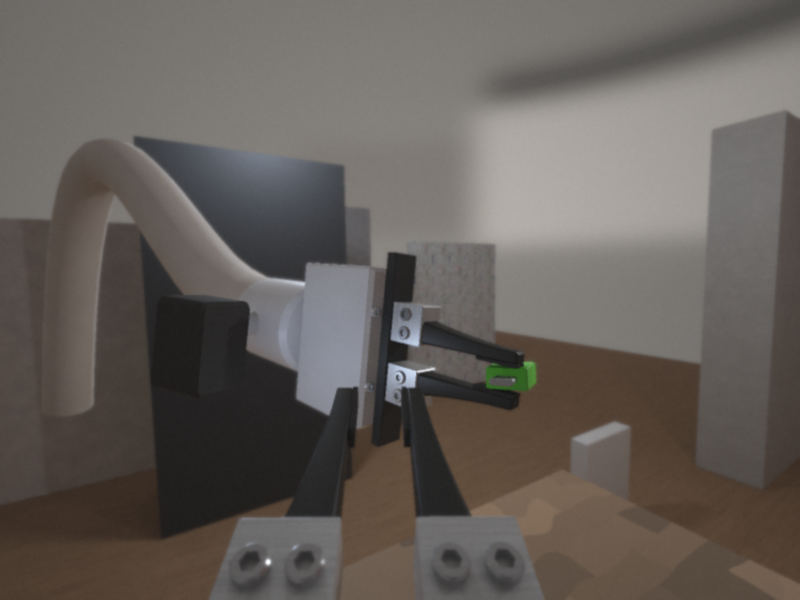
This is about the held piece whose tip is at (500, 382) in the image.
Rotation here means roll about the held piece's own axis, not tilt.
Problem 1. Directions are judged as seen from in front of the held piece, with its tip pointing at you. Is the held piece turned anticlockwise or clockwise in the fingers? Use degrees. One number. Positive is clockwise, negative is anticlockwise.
-8.8
